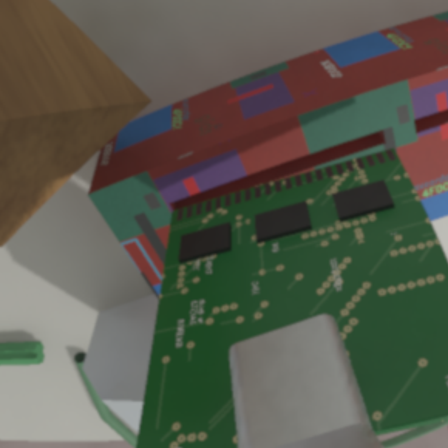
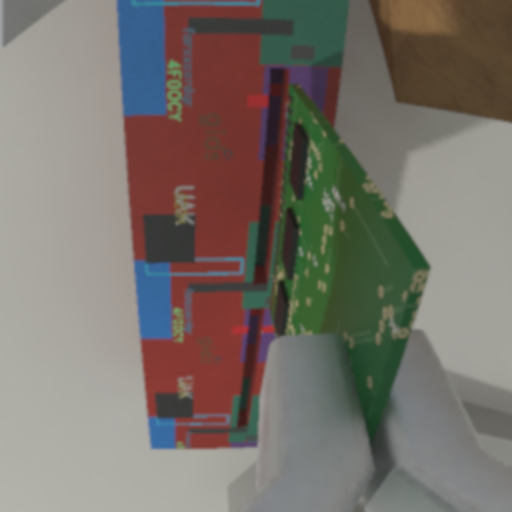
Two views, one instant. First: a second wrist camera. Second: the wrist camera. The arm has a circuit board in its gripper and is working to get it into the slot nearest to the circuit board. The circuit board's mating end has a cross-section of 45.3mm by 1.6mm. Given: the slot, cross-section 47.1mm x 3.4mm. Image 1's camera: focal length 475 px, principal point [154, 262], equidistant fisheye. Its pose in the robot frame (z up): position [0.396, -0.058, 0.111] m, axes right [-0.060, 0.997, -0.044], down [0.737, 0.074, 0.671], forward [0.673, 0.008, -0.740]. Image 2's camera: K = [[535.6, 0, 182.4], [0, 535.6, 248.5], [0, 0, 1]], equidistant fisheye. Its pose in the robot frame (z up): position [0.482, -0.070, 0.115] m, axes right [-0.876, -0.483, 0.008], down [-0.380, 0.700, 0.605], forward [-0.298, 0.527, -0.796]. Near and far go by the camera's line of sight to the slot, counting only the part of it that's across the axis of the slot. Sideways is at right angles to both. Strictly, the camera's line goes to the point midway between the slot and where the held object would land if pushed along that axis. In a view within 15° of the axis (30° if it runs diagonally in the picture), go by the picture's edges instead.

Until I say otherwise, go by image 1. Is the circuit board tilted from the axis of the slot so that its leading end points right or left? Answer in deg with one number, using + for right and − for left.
5
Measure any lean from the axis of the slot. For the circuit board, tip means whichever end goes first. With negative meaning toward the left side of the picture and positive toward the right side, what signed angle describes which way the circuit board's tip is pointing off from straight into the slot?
+5°
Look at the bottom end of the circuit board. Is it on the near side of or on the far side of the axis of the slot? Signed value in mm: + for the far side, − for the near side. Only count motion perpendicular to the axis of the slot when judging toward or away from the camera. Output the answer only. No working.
-1.6
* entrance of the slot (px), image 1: [277, 172]
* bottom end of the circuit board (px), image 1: [281, 182]
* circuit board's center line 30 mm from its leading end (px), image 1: [297, 301]
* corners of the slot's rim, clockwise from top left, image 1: [168, 203], [383, 129], [386, 143], [175, 215]
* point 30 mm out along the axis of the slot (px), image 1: [307, 274]
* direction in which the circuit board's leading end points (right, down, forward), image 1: [0.12, -0.70, 0.71]
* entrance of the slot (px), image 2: [270, 188]
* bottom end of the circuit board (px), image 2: [283, 207]
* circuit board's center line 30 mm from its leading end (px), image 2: [320, 314]
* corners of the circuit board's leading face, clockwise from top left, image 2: [288, 85], [298, 85], [277, 305], [269, 306]
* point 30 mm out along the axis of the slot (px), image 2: [299, 297]
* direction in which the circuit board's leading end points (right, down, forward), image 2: [-0.01, -0.53, 0.85]
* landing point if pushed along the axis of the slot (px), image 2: [278, 189]
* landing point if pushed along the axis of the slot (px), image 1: [276, 165]
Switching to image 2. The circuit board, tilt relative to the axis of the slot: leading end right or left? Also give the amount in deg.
left, 1°
